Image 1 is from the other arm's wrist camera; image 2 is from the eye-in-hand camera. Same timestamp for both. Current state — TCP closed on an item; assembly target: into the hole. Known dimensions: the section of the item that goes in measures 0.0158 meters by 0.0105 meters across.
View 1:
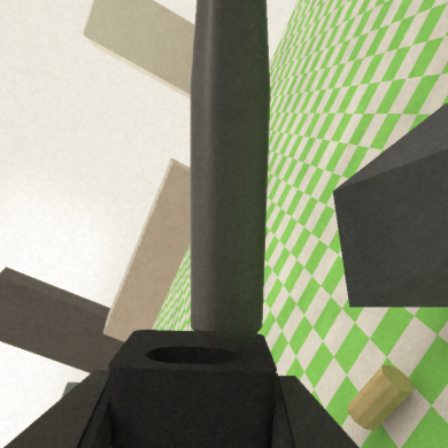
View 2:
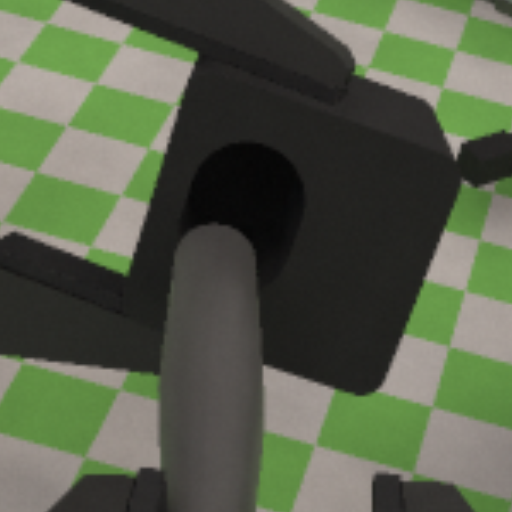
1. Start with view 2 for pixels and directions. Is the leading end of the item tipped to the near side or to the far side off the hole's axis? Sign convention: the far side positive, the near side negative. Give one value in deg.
0.7

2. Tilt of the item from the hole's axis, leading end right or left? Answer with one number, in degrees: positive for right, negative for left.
-2.2

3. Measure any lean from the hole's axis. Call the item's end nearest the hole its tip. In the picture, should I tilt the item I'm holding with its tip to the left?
No

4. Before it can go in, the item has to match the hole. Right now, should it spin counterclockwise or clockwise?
clockwise

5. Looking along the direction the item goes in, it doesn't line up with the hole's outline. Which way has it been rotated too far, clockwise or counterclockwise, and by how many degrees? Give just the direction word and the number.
counterclockwise 18.4

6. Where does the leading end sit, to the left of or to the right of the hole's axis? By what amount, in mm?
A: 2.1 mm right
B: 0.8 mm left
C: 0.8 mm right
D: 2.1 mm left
D

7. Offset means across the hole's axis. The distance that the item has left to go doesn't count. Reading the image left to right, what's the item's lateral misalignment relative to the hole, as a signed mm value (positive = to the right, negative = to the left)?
-2.1 mm

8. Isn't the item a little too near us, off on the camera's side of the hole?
No
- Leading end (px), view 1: (226,344)
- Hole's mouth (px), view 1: (192,354)
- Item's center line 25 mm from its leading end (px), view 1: (228,225)
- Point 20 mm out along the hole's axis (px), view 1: (193,262)
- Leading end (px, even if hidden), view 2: (215,276)
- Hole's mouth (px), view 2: (240,219)
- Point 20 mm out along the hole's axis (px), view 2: (235,261)
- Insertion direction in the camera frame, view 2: [-0.02, -0.43, 0.90]
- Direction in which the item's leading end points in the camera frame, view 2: [-0.06, -0.42, 0.91]
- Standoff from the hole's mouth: 2.8 mm
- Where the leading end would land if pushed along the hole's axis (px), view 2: (216,270)
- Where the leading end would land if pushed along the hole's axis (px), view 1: (226,356)
